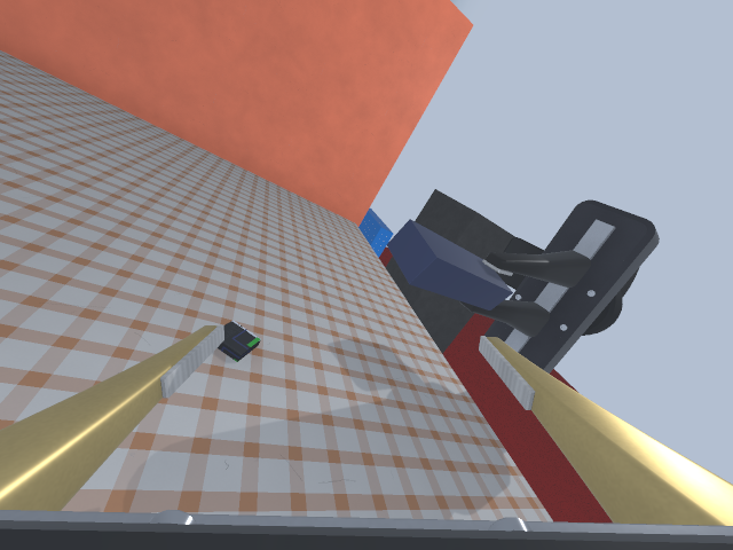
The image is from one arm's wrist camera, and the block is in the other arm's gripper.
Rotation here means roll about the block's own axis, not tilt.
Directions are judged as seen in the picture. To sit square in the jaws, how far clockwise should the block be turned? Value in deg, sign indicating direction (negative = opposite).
-15
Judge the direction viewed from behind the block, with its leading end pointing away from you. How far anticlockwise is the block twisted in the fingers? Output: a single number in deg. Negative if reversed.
15
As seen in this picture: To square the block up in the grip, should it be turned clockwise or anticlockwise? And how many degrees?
anticlockwise, 15°
